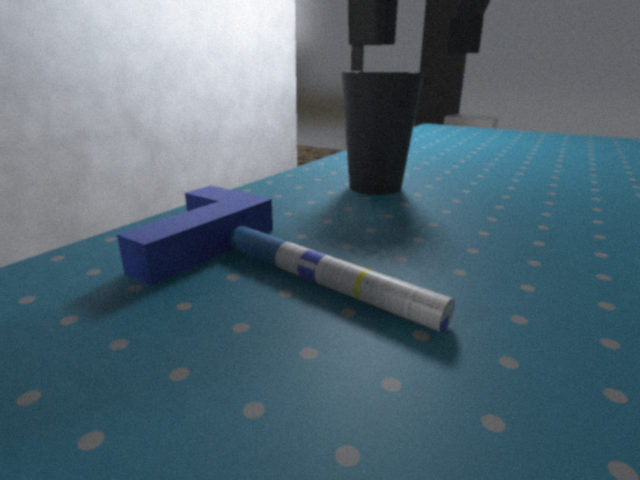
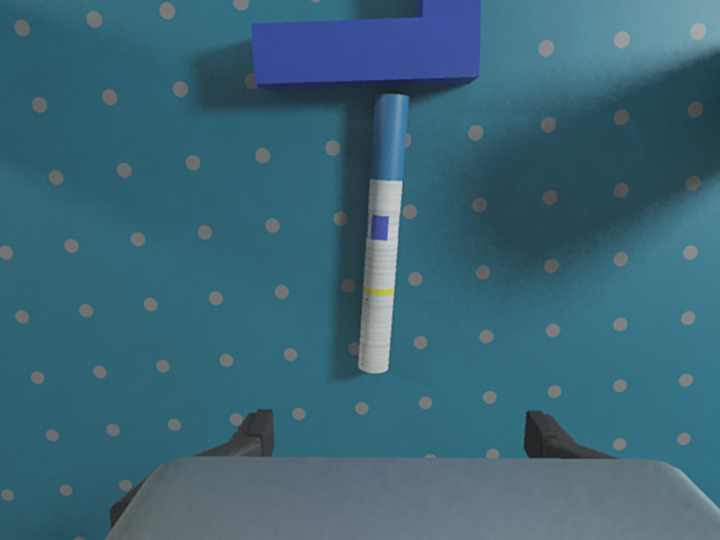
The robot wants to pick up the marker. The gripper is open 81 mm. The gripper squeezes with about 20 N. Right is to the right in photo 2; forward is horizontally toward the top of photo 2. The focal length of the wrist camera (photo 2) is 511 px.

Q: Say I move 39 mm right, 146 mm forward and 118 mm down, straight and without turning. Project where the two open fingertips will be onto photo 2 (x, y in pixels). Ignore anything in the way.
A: (387, 31) and (554, 30)

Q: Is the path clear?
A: No.

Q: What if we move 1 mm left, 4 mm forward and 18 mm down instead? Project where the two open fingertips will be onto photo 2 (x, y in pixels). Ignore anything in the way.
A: (280, 392) and (508, 393)

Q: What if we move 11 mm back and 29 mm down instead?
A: (288, 415) and (500, 416)
